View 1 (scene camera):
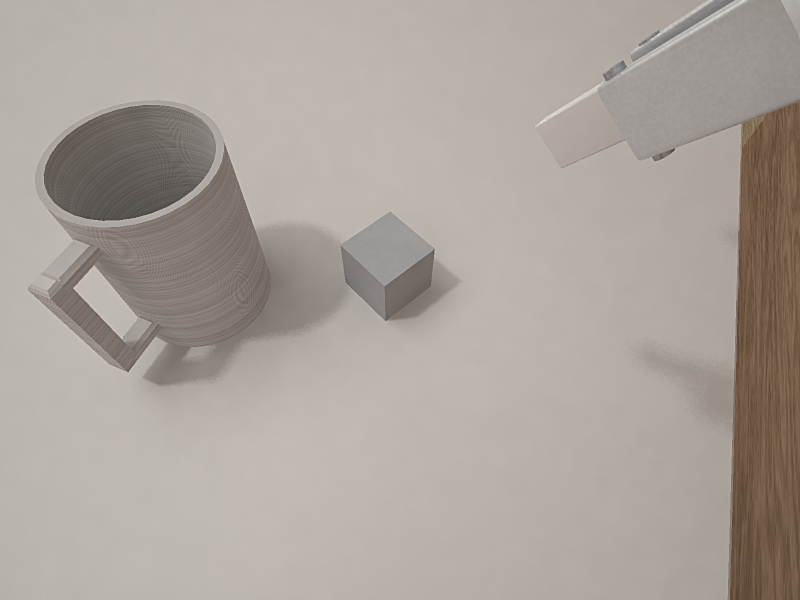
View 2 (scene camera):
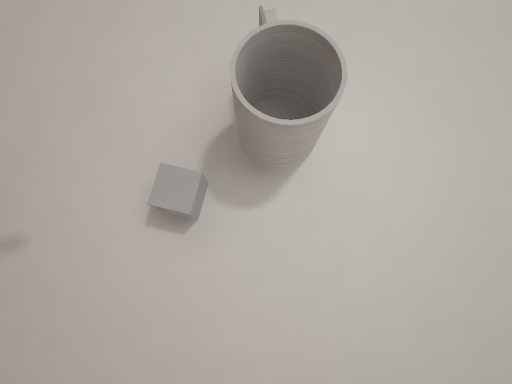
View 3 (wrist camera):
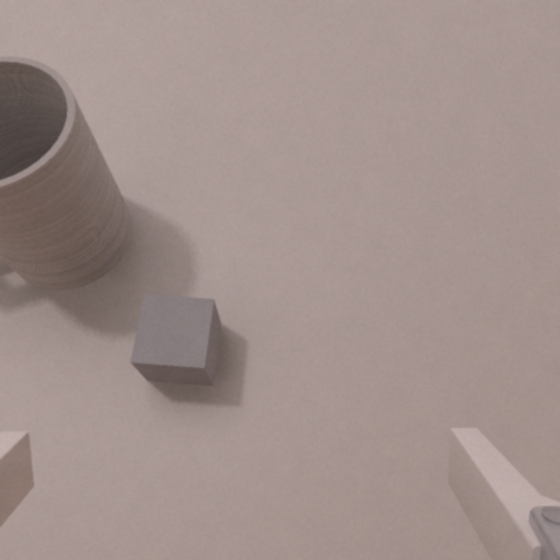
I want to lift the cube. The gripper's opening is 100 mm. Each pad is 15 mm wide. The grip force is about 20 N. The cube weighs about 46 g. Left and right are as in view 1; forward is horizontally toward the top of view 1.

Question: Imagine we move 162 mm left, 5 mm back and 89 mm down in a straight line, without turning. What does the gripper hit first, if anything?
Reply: Nothing
